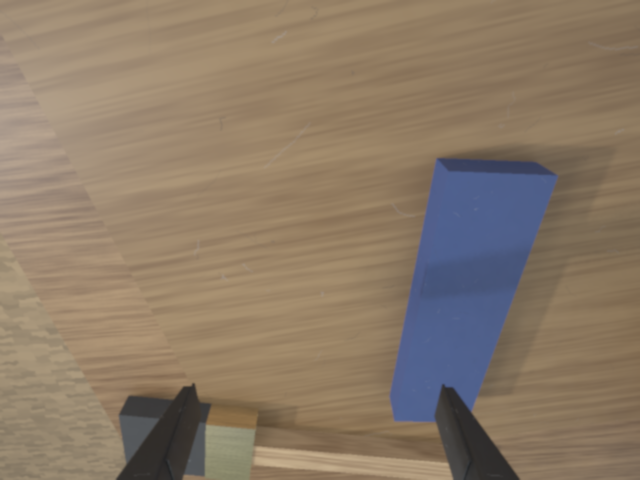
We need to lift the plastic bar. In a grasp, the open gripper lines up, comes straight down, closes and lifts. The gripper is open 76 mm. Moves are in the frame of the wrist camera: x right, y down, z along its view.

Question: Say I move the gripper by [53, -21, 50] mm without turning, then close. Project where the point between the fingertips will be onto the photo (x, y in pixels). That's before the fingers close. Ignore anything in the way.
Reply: [436, 306]

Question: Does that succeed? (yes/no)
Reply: yes
